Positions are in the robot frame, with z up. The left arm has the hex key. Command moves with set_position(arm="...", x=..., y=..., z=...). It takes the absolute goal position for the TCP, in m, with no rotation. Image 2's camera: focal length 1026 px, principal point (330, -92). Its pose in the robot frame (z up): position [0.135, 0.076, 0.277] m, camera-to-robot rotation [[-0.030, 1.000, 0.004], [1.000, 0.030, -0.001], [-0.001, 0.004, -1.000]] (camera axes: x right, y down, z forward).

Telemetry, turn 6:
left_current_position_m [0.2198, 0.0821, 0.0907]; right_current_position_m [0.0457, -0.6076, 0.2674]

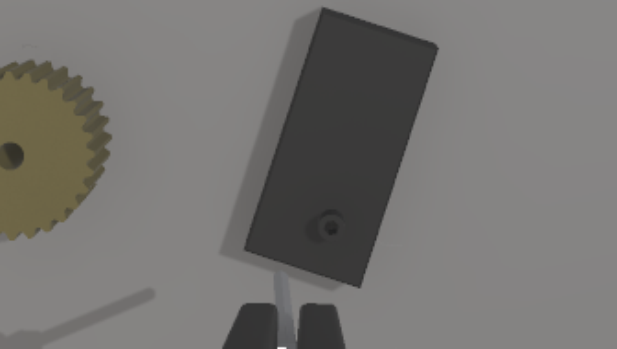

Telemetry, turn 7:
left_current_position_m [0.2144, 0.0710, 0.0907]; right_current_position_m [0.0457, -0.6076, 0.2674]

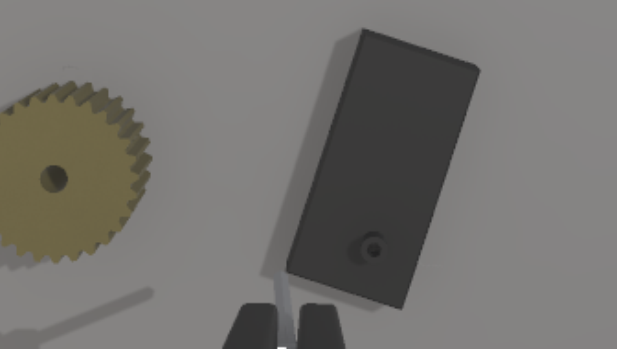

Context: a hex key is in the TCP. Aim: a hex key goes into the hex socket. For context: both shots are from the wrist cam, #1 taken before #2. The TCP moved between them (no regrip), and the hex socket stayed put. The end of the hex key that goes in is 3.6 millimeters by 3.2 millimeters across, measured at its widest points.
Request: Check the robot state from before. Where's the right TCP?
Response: [0.0457, -0.6076, 0.2674]
